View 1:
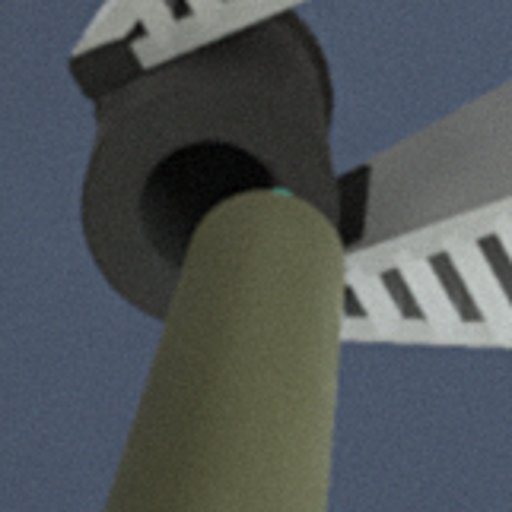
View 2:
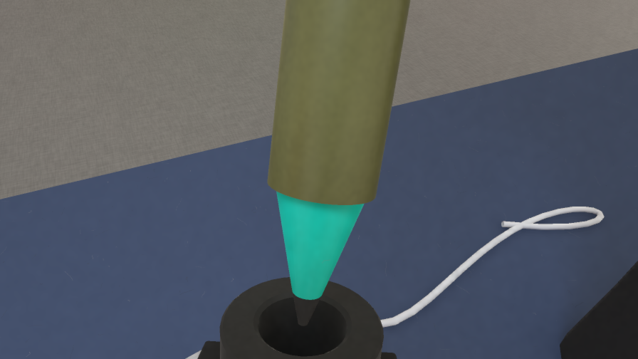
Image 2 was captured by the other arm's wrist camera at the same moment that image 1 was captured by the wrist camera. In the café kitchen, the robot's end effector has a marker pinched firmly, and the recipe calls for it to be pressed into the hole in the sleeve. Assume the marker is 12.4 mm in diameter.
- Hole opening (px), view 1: [210, 211]
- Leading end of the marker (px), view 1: [281, 193]
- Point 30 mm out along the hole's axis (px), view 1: [205, 348]
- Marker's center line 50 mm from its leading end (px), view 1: [227, 457]
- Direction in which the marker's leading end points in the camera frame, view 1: [0.09, -0.18, 0.98]
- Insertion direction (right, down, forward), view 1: [-0.01, -0.19, 0.98]
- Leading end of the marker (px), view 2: [302, 323]
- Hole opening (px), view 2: [303, 320]
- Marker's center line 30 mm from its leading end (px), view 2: [337, 77]
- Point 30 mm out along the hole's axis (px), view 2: [317, 116]
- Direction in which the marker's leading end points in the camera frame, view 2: [-0.13, 0.96, 0.26]
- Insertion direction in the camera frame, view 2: [-0.08, 0.94, 0.33]
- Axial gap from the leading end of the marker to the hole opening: 0.005 m
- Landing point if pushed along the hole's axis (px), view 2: [300, 356]
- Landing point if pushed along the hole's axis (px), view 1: [279, 174]

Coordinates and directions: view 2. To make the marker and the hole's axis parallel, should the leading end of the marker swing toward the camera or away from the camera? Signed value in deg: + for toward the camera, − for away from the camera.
-4

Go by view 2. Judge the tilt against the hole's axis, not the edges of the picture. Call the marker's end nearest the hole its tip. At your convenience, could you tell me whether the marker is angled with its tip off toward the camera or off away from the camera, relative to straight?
Toward

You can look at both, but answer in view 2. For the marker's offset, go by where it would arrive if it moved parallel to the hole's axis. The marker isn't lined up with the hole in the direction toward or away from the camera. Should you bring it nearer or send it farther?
Farther

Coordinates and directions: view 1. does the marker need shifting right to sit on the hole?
no
